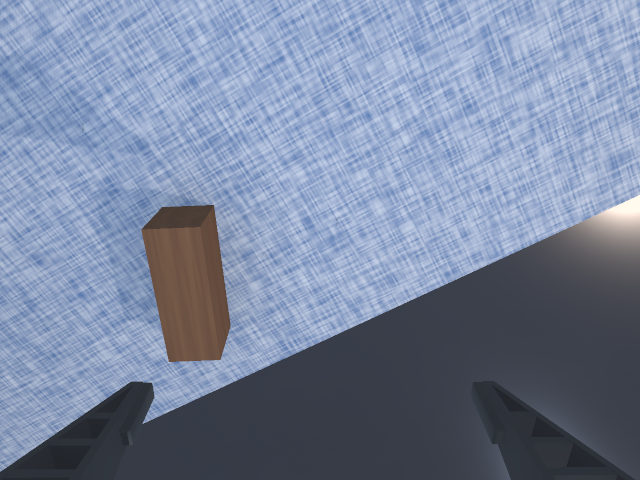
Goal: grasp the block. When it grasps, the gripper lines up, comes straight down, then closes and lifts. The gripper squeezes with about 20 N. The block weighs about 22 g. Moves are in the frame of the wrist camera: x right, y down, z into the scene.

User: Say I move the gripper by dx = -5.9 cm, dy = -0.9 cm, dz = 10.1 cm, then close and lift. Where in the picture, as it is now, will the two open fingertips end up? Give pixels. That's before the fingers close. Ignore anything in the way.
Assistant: (104, 296) and (266, 296)

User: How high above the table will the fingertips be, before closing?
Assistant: 0.8 cm

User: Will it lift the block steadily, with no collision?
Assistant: Yes
